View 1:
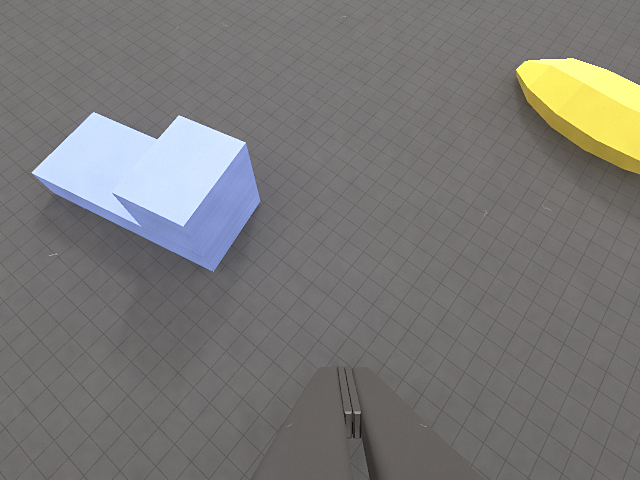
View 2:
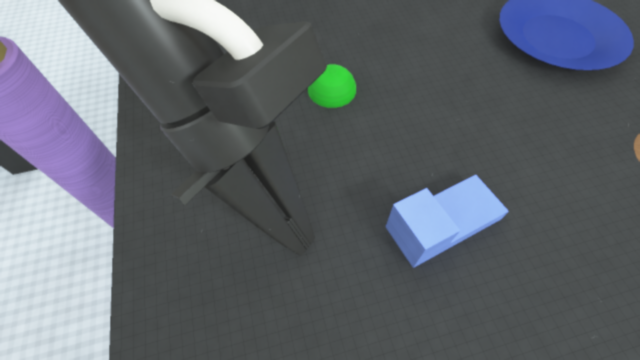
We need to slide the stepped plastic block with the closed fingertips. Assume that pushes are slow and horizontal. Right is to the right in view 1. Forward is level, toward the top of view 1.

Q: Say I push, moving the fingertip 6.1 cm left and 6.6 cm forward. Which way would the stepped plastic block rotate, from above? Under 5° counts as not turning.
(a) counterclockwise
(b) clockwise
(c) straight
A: c

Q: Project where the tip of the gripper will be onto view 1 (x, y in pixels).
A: (203, 218)
